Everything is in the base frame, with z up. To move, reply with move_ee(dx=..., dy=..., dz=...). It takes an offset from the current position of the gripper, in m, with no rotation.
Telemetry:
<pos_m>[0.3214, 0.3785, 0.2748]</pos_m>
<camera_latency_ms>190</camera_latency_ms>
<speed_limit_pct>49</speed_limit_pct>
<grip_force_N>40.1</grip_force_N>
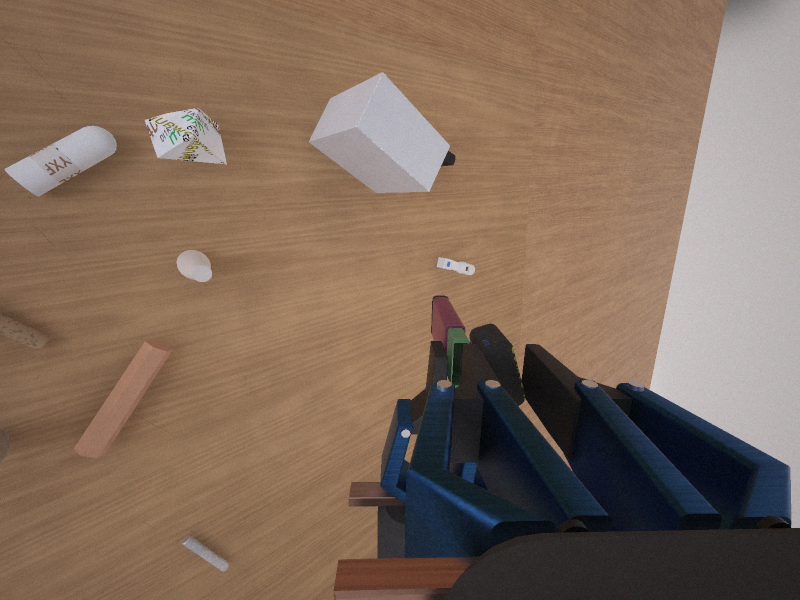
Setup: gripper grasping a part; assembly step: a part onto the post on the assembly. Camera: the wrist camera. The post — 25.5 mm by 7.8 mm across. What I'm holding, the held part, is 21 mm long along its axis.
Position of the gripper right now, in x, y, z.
[0.3214, 0.3785, 0.2748]
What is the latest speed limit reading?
49%
